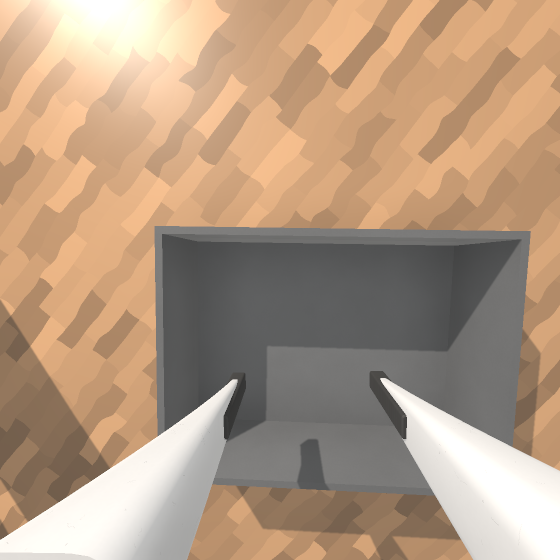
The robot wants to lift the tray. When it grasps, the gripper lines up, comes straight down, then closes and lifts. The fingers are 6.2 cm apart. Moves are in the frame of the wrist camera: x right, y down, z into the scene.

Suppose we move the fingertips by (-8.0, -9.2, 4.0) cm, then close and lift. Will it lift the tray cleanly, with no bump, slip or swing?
No.

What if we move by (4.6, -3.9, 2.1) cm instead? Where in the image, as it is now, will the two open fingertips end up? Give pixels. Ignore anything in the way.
(328, 301) and (436, 298)

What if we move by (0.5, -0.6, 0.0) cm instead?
(256, 369) and (379, 367)

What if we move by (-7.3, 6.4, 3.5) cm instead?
(139, 458) and (235, 458)
